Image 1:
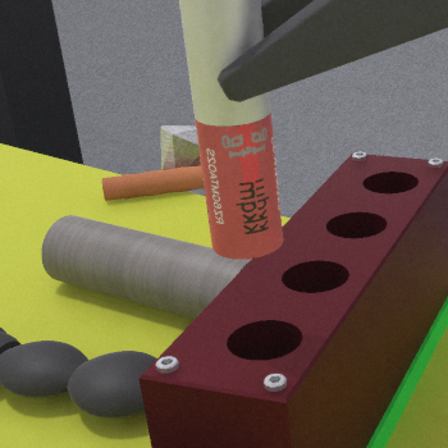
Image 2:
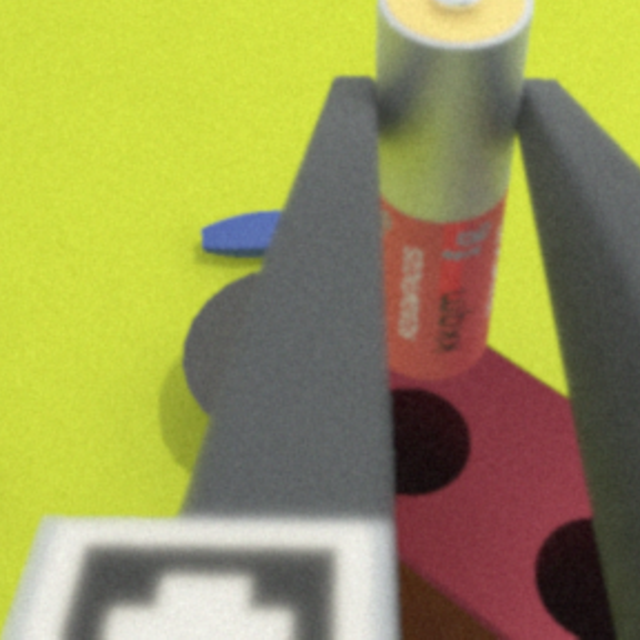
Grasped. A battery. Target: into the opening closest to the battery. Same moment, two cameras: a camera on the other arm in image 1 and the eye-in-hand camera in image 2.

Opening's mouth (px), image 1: (264, 339)
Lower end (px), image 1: (248, 244)
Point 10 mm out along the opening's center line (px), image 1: (261, 307)
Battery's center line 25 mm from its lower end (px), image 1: (237, 153)
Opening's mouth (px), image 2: (409, 439)
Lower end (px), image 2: (427, 330)
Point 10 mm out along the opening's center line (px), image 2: (412, 406)
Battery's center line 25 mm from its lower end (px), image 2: (436, 221)
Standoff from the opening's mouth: 28.5 mm
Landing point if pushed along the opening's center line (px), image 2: (419, 433)
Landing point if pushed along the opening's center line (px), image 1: (258, 337)

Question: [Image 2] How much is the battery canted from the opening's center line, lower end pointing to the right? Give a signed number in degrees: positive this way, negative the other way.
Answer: 0

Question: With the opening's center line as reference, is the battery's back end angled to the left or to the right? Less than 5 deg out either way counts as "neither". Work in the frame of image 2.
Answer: neither

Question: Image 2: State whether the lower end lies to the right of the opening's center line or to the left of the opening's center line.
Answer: Right

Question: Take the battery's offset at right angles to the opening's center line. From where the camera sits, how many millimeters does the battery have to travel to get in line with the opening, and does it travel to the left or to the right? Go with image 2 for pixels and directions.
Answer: 1.5 mm, to the left

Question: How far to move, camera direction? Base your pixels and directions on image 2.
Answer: 1.4 mm toward the camera.
